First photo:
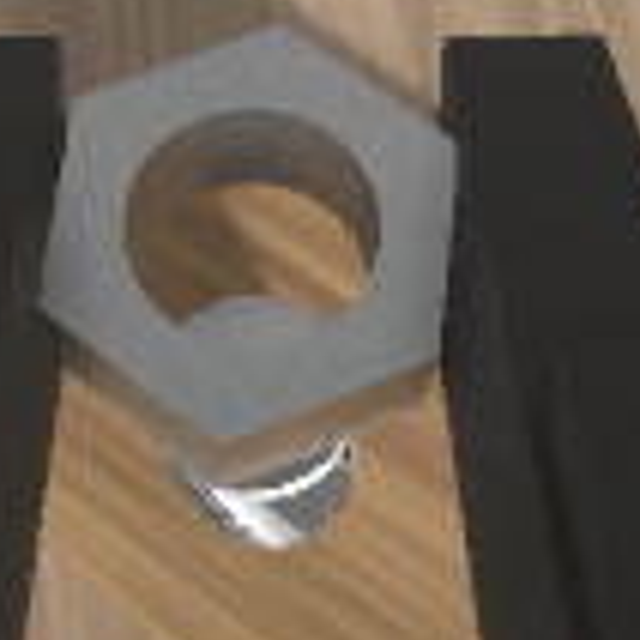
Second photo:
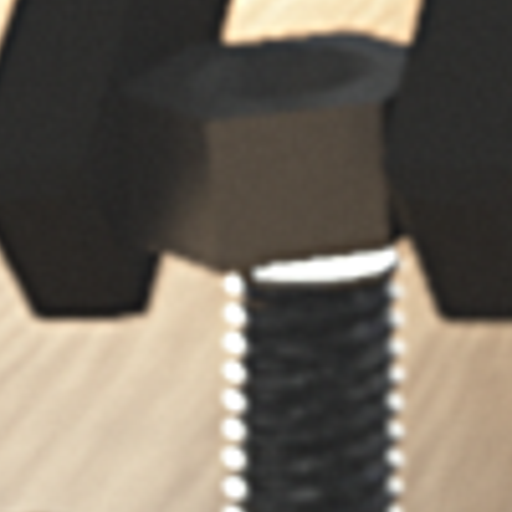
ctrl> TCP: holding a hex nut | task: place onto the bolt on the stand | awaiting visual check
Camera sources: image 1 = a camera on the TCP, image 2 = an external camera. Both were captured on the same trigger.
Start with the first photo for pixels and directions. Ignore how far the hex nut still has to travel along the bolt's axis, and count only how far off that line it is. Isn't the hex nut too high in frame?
Yes
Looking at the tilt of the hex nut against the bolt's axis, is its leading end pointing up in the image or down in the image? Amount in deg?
6° down
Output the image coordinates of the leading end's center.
[251, 291]
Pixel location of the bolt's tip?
[254, 395]
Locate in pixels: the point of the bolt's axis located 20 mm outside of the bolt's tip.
[237, 322]
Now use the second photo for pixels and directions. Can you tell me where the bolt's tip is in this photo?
[315, 257]
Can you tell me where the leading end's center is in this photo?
[292, 221]
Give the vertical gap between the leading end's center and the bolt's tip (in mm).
3.6
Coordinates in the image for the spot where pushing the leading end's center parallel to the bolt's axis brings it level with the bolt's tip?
[292, 275]
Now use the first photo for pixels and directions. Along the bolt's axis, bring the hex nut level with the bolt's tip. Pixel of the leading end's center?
[254, 305]
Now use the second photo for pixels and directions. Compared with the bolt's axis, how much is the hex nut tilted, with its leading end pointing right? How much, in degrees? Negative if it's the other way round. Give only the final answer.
4
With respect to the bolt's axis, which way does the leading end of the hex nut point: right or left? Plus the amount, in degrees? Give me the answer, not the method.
4° right
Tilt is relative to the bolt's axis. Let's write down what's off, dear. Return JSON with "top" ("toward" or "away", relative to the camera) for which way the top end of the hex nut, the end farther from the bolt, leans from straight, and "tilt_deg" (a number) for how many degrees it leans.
{"top": "toward", "tilt_deg": 5}
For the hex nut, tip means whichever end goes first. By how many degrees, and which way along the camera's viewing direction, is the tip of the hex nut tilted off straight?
5° away from the camera
